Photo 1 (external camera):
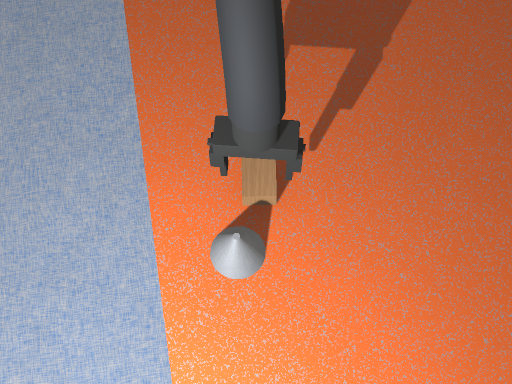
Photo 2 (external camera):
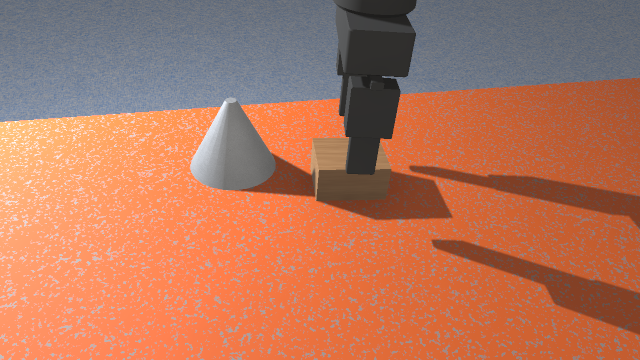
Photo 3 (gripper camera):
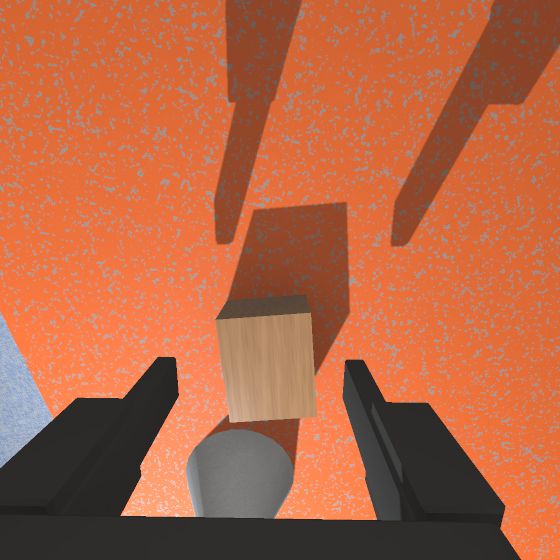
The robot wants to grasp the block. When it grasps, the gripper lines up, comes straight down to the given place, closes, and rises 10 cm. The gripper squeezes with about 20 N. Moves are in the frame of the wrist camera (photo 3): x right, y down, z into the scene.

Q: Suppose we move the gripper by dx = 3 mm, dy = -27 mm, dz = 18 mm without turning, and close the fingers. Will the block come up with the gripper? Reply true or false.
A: true

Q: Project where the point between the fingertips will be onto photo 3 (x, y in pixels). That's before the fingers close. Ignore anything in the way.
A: (268, 318)

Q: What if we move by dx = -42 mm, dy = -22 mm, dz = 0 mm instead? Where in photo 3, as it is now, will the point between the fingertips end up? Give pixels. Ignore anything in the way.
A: (178, 333)

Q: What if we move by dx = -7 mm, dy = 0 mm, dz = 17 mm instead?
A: (250, 366)

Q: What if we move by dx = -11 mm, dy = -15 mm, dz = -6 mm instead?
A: (236, 349)
